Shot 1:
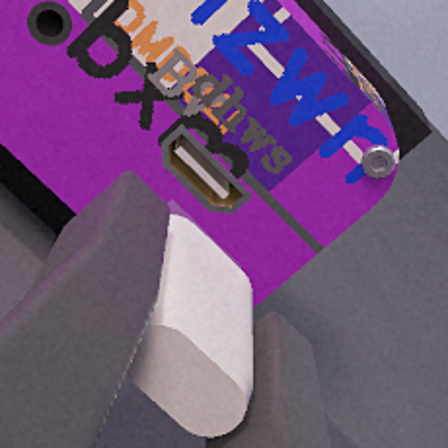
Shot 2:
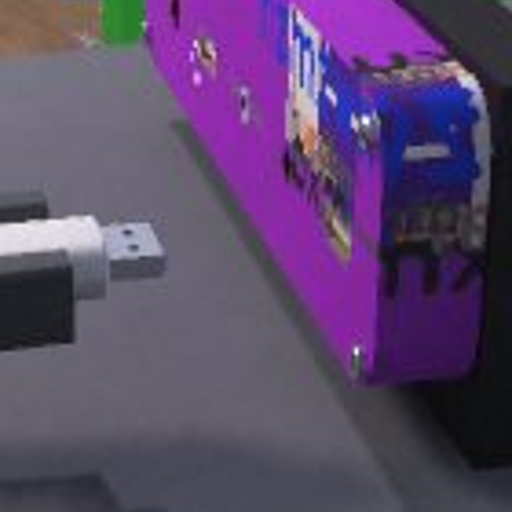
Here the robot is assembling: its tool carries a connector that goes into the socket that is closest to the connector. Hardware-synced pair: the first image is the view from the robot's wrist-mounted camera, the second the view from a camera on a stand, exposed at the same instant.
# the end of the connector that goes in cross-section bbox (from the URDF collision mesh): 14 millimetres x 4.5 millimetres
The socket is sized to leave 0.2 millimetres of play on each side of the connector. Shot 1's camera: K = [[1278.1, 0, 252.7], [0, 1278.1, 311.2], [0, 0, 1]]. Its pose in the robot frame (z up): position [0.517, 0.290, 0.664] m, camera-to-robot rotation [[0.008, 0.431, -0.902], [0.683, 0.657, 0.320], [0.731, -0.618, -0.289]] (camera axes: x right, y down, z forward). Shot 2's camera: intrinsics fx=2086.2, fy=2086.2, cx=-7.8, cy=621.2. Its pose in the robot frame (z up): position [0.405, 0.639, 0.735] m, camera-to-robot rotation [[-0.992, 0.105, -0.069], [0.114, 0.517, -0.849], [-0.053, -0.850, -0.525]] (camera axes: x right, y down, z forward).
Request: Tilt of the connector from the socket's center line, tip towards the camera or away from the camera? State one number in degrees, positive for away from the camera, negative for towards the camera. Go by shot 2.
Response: 0
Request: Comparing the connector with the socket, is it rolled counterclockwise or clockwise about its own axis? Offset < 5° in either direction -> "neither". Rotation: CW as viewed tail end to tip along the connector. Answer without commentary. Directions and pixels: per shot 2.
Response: neither
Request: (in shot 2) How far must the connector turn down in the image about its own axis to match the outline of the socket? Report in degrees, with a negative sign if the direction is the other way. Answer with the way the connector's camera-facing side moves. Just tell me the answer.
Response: 0
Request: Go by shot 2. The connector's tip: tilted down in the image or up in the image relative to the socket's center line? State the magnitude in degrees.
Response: 0°
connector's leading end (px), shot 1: (196, 242)
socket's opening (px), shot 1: (201, 174)
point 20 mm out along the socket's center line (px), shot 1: (198, 220)
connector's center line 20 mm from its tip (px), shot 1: (190, 303)
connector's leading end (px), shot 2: (158, 251)
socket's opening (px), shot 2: (337, 234)
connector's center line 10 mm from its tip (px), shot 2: (94, 257)
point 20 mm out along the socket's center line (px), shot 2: (212, 246)
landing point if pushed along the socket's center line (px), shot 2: (336, 234)
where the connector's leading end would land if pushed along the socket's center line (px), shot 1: (201, 174)
